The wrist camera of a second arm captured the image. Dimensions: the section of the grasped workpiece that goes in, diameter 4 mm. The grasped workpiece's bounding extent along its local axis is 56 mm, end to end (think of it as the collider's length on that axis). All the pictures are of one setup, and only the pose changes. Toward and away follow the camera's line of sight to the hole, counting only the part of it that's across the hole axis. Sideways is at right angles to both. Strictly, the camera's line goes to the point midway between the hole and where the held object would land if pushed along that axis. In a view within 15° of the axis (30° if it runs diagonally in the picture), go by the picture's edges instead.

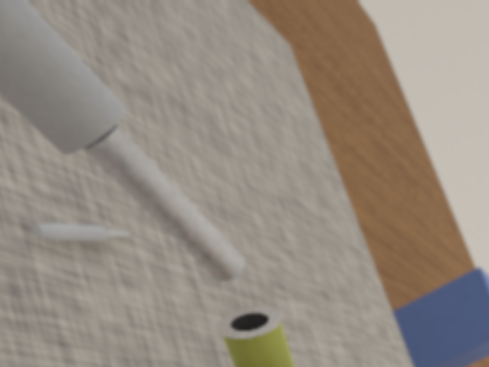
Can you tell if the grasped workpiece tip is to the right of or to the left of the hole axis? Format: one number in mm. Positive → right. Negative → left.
0
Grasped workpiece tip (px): (234, 273)
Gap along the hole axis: 7 mm

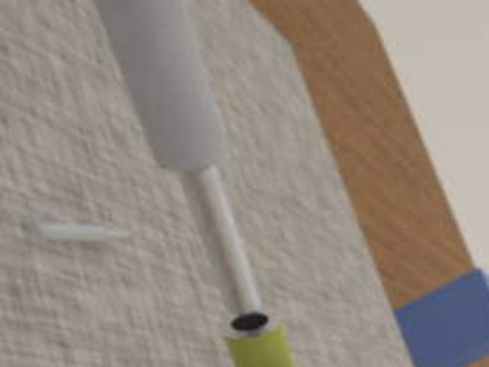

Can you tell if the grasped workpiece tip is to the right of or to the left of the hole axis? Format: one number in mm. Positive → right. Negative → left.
0

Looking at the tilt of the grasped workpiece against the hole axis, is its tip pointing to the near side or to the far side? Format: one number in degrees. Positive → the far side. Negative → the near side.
0
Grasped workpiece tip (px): (245, 310)
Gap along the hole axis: 2 mm

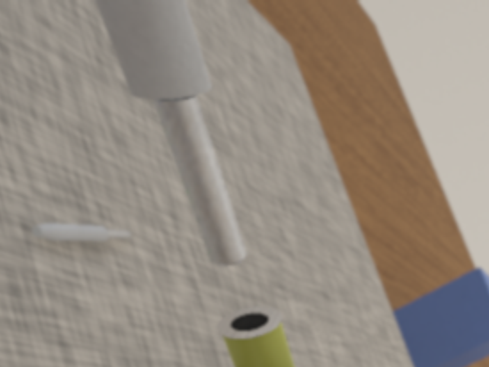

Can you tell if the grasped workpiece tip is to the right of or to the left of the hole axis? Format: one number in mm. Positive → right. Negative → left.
0

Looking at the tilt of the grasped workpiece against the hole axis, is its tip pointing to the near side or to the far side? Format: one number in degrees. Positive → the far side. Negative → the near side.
0
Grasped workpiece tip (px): (230, 260)
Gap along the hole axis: 8 mm

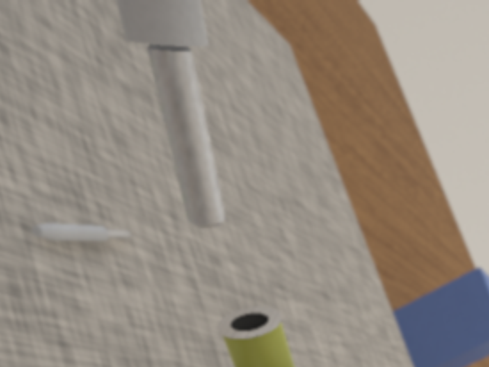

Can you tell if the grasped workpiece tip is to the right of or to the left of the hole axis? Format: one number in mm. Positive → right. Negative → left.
-1

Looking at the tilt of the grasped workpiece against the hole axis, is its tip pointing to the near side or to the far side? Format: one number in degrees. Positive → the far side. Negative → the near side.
-4
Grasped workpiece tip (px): (208, 224)
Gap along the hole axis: 12 mm

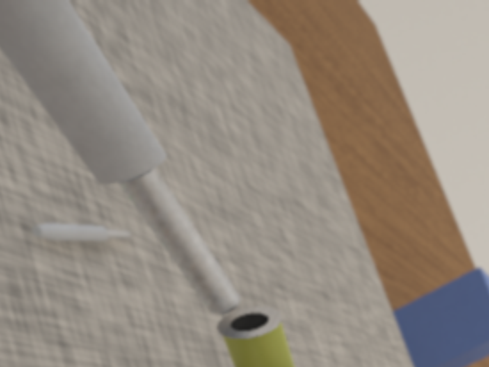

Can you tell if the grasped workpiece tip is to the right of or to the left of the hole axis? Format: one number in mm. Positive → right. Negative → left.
-2
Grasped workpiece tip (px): (227, 307)
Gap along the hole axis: 1 mm

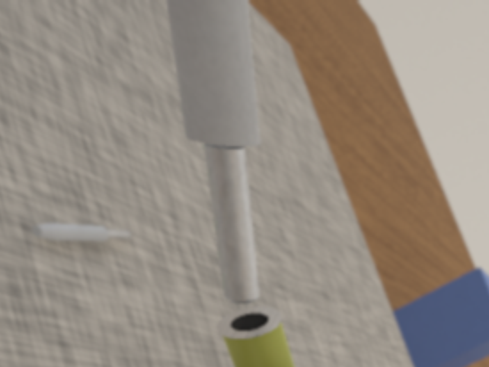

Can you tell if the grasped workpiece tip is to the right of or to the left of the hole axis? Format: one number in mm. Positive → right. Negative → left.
0

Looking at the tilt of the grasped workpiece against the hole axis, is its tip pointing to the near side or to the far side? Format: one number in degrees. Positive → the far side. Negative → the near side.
-6
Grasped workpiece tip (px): (242, 299)
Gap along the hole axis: 3 mm

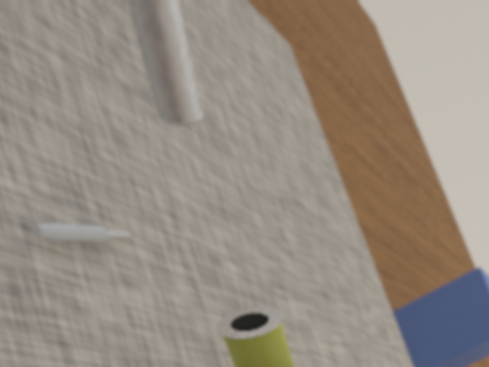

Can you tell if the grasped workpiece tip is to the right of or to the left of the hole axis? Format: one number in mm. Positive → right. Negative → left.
0

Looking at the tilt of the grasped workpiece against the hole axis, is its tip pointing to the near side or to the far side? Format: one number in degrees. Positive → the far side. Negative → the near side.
+9
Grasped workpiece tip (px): (181, 120)
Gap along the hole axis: 24 mm

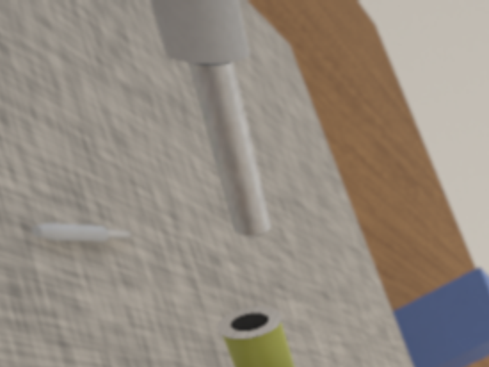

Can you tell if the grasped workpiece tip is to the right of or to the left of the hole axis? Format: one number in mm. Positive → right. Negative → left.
+4

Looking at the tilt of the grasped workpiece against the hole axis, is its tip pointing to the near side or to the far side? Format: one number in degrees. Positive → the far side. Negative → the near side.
+4
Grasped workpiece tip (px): (253, 231)
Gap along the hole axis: 12 mm
